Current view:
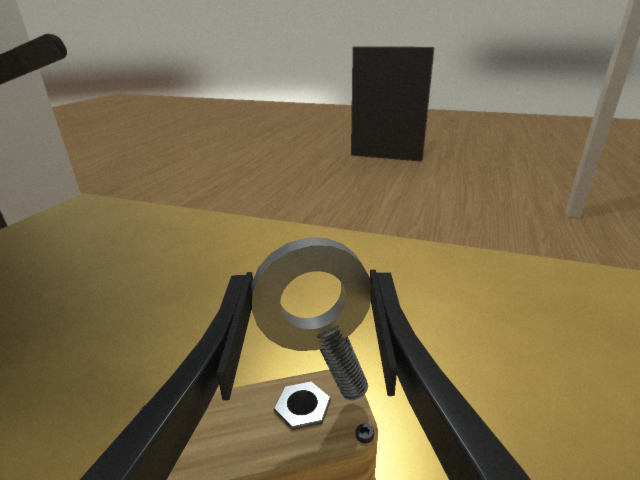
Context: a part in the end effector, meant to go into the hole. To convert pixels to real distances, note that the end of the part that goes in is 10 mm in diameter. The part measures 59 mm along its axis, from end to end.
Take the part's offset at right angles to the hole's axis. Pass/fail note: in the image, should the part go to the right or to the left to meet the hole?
To the left
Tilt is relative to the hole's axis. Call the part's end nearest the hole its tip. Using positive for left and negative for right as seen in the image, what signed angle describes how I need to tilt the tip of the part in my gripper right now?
19°
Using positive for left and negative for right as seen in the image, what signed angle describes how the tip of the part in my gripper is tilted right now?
-19°
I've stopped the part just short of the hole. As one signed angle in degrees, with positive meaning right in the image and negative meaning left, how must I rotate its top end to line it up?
19°
